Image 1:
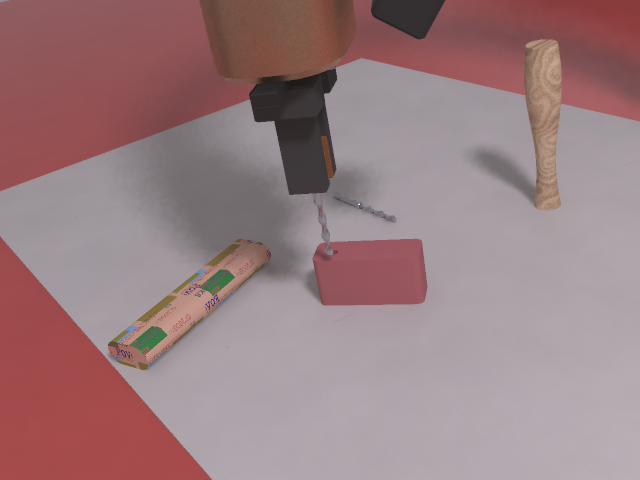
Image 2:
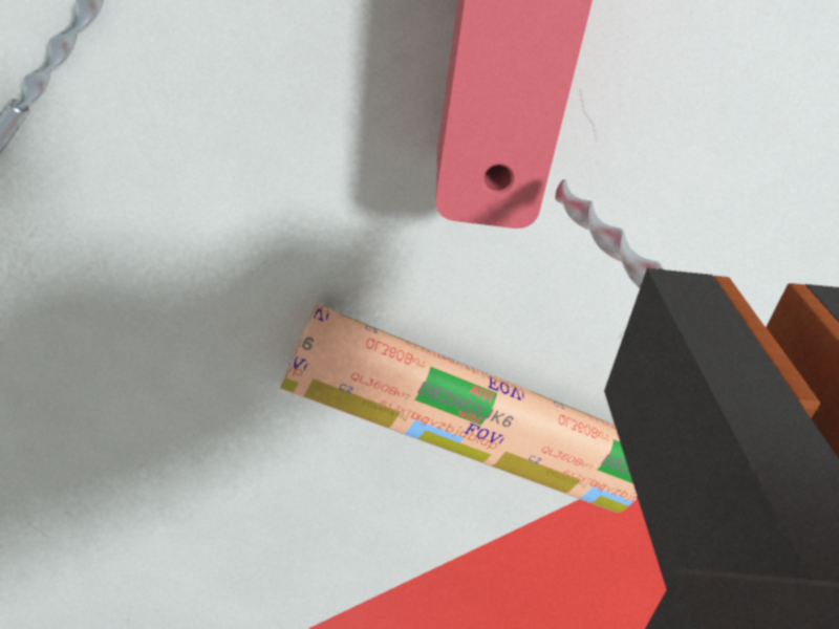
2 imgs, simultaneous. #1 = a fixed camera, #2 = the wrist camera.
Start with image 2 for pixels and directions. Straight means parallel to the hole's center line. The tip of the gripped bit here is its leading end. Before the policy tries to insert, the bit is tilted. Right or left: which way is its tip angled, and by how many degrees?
Left, 13 degrees
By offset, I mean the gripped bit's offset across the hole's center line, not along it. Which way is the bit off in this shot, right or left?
It's off to the right.
